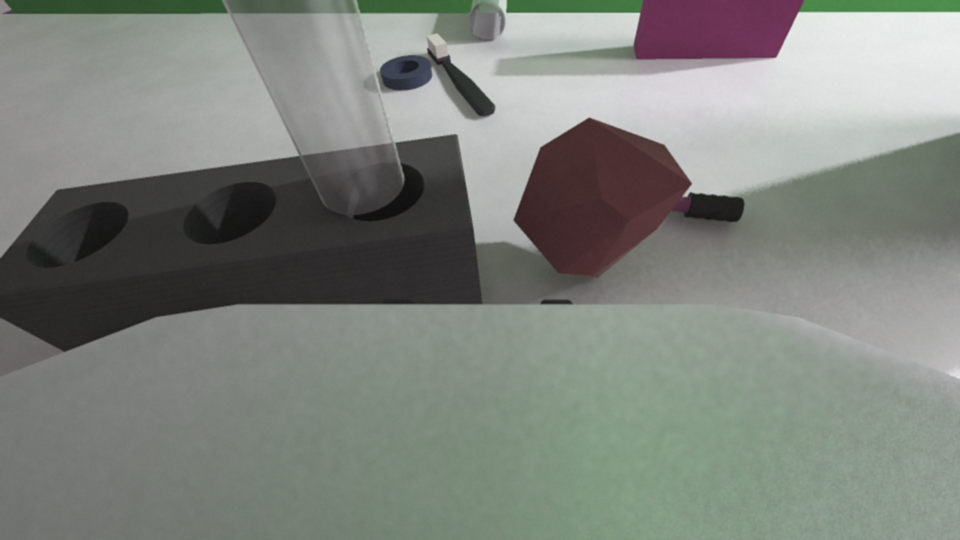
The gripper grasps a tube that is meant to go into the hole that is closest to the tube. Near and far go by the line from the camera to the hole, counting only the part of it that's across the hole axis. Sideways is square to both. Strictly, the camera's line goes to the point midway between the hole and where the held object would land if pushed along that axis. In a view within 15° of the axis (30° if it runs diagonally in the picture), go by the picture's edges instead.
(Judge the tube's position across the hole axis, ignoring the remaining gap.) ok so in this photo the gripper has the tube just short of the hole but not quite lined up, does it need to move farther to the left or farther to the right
farther to the right
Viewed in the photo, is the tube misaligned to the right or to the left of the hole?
Left
